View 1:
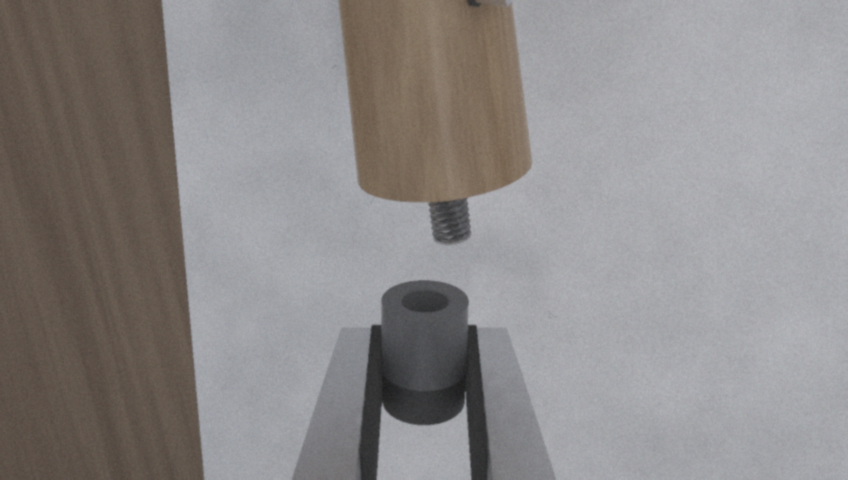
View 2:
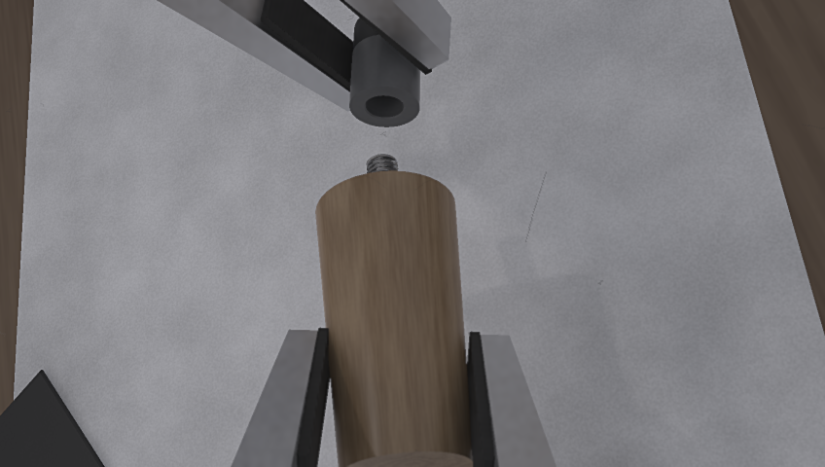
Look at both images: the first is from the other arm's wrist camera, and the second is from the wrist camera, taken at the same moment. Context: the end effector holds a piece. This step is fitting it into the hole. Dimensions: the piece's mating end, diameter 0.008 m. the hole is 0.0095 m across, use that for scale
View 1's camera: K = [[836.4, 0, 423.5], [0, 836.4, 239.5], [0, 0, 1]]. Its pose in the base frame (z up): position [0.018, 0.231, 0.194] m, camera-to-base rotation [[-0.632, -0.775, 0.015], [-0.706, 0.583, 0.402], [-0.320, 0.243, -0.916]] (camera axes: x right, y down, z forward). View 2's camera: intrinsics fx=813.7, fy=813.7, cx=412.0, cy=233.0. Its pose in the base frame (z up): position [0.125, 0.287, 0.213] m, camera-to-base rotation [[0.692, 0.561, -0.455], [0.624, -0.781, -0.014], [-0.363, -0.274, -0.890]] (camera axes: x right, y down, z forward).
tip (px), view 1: (452, 237)
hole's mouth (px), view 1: (425, 300)
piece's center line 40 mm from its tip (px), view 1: (428, 36)
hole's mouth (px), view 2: (384, 107)
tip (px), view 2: (381, 162)
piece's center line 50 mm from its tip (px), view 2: (396, 347)
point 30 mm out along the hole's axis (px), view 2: (380, 215)
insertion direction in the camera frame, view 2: [0.02, -0.90, 0.44]
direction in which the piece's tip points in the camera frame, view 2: [-0.08, -0.85, 0.51]
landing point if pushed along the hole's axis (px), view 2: (383, 124)
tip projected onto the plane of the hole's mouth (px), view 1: (450, 287)
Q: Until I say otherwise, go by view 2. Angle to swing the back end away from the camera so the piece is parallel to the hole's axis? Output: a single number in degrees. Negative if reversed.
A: 5
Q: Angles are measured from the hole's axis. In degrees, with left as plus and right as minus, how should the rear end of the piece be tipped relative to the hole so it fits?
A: +6°
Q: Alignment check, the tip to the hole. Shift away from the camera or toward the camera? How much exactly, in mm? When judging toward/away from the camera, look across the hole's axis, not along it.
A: toward, 8 mm
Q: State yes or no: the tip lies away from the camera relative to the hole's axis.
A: yes
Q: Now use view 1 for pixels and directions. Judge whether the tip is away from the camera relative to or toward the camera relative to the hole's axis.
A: away
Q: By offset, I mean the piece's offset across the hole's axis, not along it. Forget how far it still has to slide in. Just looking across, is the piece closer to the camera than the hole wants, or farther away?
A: farther away
